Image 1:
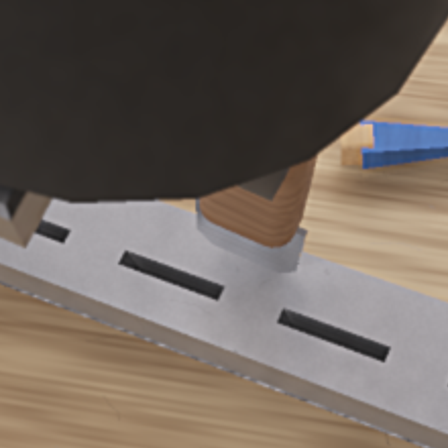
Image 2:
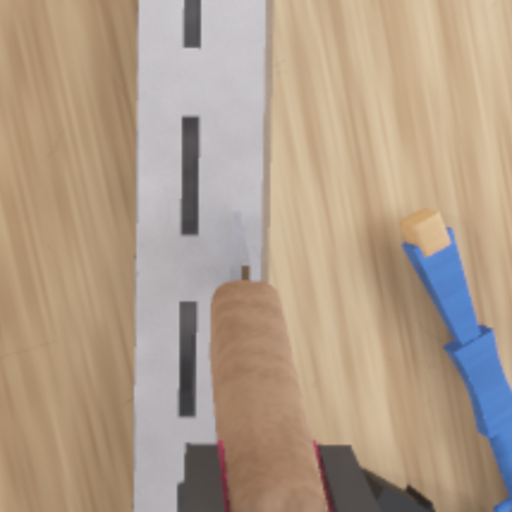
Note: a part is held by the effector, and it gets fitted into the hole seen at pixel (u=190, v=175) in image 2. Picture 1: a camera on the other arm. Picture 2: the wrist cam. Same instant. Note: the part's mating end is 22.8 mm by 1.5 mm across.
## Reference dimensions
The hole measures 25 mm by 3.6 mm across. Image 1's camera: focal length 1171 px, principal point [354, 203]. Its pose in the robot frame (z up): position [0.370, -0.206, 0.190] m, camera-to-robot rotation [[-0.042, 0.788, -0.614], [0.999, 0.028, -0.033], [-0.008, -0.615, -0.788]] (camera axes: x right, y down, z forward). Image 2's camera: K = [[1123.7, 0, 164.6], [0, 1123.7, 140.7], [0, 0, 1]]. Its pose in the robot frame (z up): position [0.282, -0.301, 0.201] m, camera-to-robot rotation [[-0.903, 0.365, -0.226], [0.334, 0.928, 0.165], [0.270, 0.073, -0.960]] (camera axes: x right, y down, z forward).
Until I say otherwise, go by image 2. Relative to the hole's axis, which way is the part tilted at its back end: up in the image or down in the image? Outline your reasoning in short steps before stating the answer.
Tip at [232, 248]
50 mm back along its center line: [251, 371]
If it were straight, that would be at [253, 299]
The difference has a component of 73.6 px down in the image
At about 5.99 px/mm, that's 73.6 / 5.99 = 12.3 mm
Its back end leans asin(12.3 / 50) = 14° that way, so its tip points up in the image
Answer: Down
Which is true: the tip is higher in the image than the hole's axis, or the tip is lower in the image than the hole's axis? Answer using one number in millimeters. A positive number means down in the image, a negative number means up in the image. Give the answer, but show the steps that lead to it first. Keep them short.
Tip at [232, 248], hole at [190, 175]
Gap along the axis ≈ 2.1 mm
Pushed straight in, it lands at [232, 246]
Its miss has a component of 70.9 px down in the image
Scale that way ≈ 4.75 px/mm
Offset = 70.9 / 4.75 = 14.9 mm
Answer: 14.9
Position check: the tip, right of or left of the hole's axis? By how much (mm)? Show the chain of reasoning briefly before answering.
Tip at [232, 248], hole at [190, 175]
Gap along the axis ≈ 2.1 mm
Pushed straight in, it lands at [232, 246]
Its miss has a component of 42.0 px right
Scale that way ≈ 4.78 px/mm
Offset = 42.0 / 4.78 = 8.8 mm
Answer: Right, 8.8 mm
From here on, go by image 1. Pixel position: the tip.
[246, 257]
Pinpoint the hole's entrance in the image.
[171, 275]
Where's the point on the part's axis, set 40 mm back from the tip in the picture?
[252, 198]
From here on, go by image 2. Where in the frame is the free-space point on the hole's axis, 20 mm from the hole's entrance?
[193, 186]
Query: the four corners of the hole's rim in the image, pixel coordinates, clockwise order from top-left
[182, 116], [199, 116], [198, 235], [180, 235]
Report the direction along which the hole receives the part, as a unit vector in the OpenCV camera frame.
[-0.01, -0.07, 1.00]
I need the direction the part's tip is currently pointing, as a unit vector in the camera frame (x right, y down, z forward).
[0.00, -0.32, 0.95]
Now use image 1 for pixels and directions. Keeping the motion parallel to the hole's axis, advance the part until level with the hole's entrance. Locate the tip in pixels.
[248, 260]
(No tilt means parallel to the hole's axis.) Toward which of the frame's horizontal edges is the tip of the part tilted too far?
Toward the top edge
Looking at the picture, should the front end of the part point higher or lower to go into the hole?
lower
